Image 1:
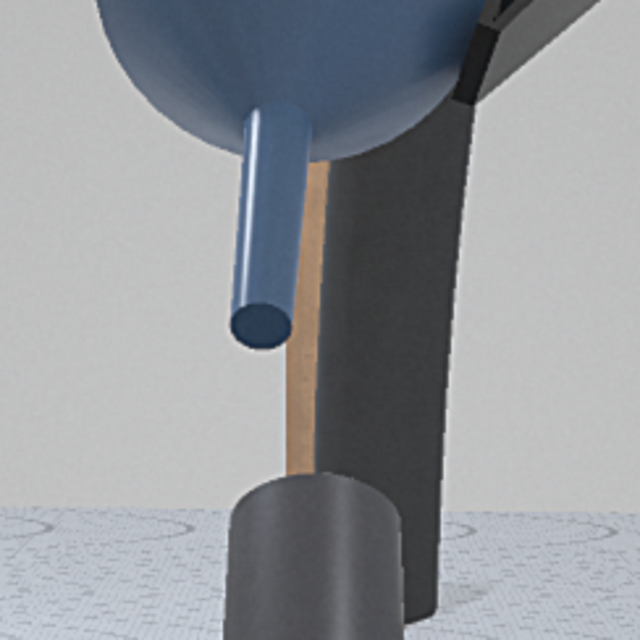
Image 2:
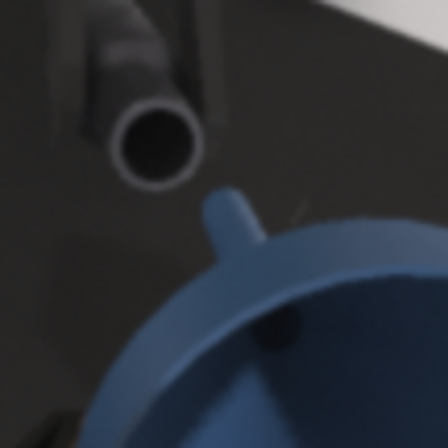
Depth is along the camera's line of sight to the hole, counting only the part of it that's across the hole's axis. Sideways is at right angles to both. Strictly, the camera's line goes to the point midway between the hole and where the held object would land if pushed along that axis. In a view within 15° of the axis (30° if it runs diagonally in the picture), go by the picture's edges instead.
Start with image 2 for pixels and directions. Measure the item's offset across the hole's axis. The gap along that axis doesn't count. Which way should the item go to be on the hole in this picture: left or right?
left

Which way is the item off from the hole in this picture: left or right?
right

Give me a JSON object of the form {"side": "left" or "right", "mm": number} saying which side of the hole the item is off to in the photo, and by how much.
{"side": "right", "mm": 3.5}

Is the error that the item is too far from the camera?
Yes

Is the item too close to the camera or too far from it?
Too far

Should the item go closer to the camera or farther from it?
Closer

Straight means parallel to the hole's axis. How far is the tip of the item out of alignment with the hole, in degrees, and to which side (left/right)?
4 degrees, right

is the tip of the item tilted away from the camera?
no
